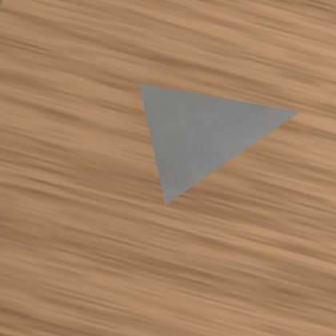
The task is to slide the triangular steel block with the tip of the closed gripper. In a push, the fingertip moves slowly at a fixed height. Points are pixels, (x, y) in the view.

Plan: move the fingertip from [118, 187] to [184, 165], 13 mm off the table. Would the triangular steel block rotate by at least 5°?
Yes.
